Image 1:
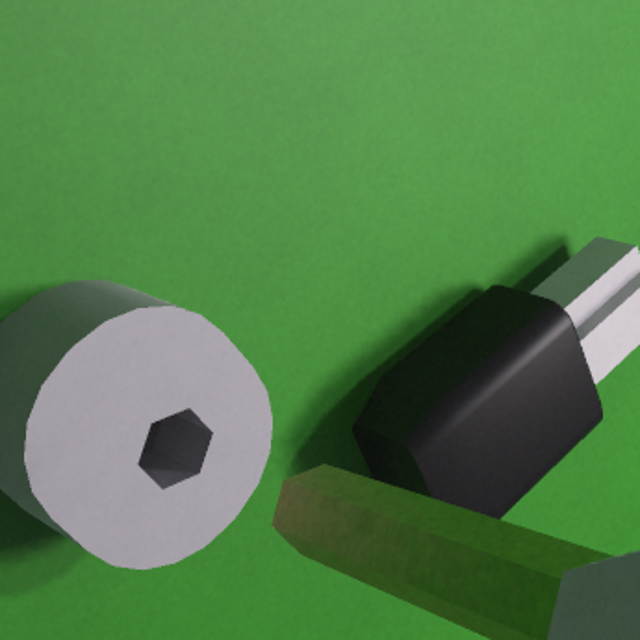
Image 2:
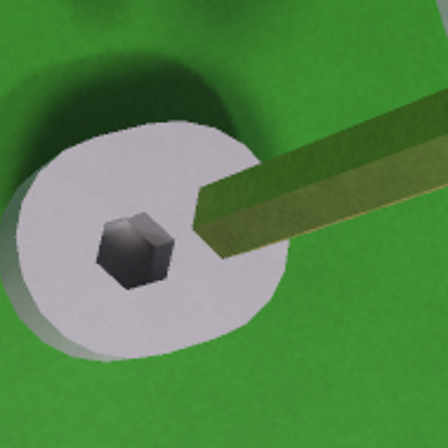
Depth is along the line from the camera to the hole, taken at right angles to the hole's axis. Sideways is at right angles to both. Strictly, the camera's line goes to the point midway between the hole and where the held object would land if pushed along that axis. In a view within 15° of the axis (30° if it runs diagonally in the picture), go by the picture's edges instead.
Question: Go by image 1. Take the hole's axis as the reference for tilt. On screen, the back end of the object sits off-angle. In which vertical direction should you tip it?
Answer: Down
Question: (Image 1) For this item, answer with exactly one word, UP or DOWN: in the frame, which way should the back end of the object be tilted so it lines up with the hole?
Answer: DOWN
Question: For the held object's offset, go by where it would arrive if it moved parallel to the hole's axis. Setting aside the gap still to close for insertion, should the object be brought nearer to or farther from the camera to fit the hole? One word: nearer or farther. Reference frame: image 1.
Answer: farther
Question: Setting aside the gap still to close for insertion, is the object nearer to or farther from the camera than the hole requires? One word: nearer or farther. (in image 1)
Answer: nearer
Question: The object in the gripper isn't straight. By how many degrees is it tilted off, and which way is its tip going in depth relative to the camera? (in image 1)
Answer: 14°, tip away from the camera
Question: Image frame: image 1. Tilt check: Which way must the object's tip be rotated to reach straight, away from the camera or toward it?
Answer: The tip must be rotated 14° toward the camera.
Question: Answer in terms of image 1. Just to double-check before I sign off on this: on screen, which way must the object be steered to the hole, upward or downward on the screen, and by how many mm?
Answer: Downward, 0.6 mm
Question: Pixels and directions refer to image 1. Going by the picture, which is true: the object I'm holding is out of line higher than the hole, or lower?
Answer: higher
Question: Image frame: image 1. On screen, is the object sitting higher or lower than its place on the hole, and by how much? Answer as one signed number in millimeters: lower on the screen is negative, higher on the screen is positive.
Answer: +0.6 mm
